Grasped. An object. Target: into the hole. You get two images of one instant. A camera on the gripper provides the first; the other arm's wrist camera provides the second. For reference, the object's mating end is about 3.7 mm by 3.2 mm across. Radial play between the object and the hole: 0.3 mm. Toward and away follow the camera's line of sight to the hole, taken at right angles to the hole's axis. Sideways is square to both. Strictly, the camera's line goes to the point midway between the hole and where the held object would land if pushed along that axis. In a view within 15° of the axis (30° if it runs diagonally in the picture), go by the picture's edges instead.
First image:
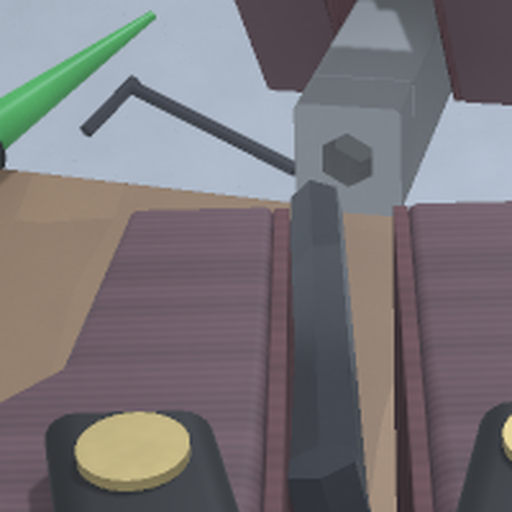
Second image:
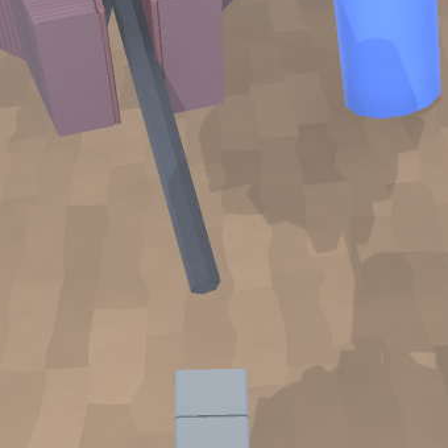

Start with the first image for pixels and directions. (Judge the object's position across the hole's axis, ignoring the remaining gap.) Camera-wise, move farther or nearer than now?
Farther

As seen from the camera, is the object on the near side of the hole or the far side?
near

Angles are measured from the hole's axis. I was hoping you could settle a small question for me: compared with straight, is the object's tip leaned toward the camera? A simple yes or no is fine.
No

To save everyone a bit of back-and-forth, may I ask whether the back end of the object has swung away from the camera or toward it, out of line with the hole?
Toward

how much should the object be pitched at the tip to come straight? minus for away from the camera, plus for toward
+15°

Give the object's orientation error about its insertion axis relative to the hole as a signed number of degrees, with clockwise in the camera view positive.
-13°

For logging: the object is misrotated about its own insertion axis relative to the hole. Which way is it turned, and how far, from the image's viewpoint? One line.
counterclockwise 13 degrees

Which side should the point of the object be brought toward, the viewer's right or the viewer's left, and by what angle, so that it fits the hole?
The viewer's right, 8°

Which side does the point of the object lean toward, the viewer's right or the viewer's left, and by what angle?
The viewer's left, 8°
